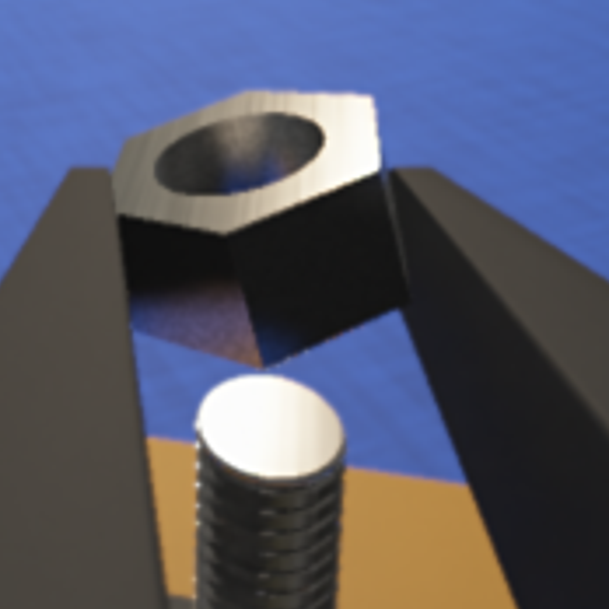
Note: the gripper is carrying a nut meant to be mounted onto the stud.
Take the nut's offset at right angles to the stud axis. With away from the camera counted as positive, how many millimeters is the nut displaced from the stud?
-2 mm
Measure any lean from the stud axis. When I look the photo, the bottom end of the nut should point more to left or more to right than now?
left
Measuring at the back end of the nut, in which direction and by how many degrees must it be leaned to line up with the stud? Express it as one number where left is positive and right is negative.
-15°
